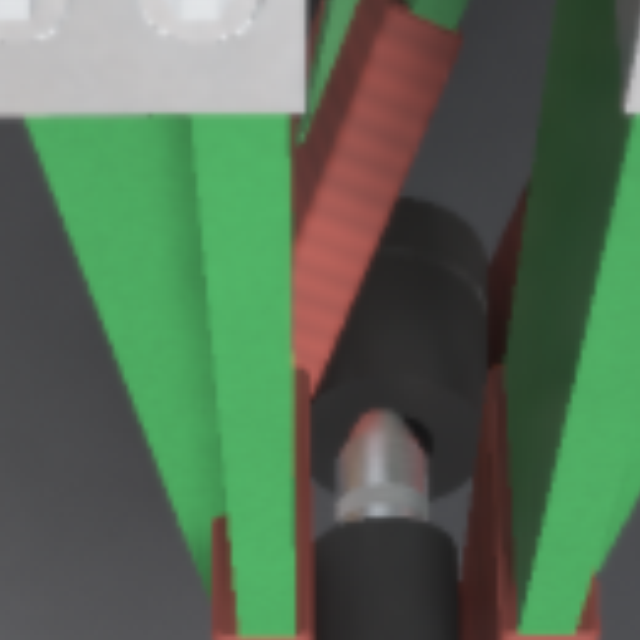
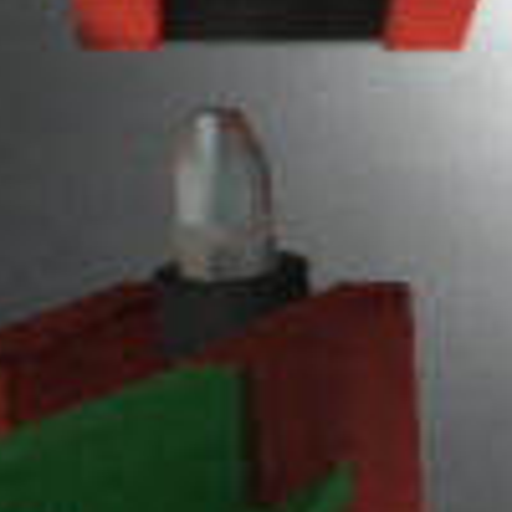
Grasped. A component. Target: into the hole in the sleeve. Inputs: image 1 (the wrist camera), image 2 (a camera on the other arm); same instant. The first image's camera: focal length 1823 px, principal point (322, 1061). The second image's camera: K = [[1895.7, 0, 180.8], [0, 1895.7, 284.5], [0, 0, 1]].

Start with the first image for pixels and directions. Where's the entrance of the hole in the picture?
(390, 444)
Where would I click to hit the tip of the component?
(380, 422)
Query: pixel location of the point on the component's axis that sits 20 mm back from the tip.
(384, 616)
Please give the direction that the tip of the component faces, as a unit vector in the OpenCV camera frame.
[-0.01, -0.97, 0.23]
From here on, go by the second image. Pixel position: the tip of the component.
(213, 110)
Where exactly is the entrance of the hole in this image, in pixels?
(269, 42)
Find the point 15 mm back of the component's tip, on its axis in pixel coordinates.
(230, 282)
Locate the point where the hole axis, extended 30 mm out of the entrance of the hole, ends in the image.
(267, 376)
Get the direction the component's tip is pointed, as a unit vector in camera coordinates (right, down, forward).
[-0.10, -0.97, -0.22]
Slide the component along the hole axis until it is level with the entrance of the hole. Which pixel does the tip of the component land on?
(213, 41)
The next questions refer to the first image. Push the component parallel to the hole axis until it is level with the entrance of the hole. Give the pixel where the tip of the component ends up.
(382, 374)
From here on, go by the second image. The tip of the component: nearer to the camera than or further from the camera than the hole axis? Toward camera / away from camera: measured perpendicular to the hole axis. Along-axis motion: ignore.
Nearer
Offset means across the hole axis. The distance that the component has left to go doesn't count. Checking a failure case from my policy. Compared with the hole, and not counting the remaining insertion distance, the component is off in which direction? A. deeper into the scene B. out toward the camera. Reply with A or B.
B
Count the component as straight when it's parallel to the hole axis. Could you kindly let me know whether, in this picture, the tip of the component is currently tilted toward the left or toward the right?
The tip is tilted toward the left.
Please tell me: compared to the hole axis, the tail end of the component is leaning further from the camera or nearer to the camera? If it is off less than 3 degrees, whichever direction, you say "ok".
Further
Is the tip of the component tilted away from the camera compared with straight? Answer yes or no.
no
